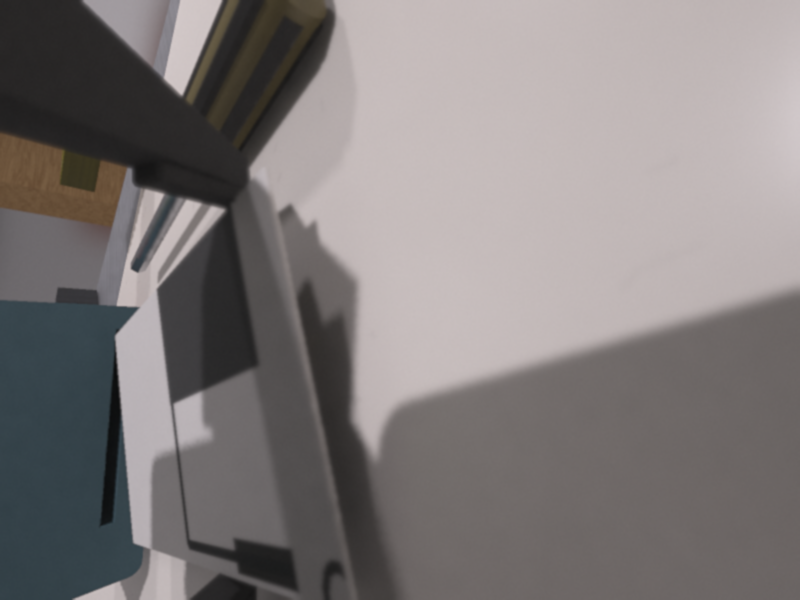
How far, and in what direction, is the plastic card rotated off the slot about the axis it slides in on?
5 degrees counterclockwise
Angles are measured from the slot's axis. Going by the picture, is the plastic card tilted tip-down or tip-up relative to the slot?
tip-down
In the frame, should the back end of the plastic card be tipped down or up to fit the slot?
down
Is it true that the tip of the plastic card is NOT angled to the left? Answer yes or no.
no
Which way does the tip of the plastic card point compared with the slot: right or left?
Left
